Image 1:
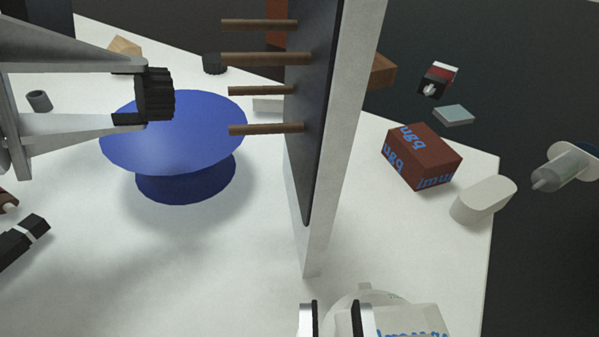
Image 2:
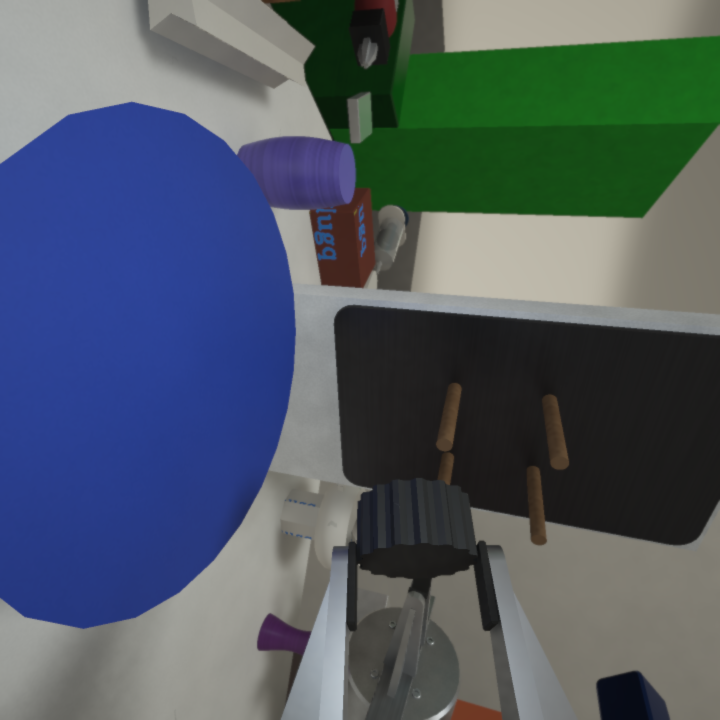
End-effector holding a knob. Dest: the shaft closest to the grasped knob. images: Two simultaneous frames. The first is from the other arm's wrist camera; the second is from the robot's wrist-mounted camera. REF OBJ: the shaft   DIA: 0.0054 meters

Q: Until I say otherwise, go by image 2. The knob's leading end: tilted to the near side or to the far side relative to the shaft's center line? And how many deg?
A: 20° to the near side
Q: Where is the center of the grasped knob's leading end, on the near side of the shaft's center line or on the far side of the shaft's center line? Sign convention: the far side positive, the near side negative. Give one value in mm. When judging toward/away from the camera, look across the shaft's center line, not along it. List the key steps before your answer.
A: Image 2: leading end at (412, 502), shaft at (444, 444)
Image 1: leading end at (168, 94), shaft at (227, 91)
Let g be the gap along the axis, d the offset away from image 2's camera, and s the offset to the right in image 2
s ≈ -5.5 mm
In image 2 it looks 16.7 mm out along the axis: 0.63 g + 0.78 d + 0.02 s = 16.7
In image 1 it looks 33.7 mm out along the axis: 1.0 g + 0.03 d + 0.02 s = 33.7
Solving: g = 34.0 mm, d = -5.9 mm
Answer: -5.9
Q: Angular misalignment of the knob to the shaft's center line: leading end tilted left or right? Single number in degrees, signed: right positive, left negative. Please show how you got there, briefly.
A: Leading end at (412, 502)
10 mm back along its center line: (415, 541)
If it were straight, that would be at (405, 532)
The difference has a component of 11.3 px right
At about 4.08 px/mm, that's 11.3 / 4.08 = 2.8 mm
Its back end leans asin(2.8 / 10) = 16° that way, so its leading end points left
Answer: -16
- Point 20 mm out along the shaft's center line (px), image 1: (191, 92)
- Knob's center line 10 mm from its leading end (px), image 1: (149, 94)
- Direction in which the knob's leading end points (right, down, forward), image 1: [0.82, -0.13, 0.56]
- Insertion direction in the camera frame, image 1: [0.98, -0.06, 0.16]
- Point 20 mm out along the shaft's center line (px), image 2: (436, 486)
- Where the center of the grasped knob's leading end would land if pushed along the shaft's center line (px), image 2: (430, 427)
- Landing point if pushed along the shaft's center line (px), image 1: (228, 92)
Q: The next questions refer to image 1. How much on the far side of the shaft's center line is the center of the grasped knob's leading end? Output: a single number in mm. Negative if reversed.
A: +8.0
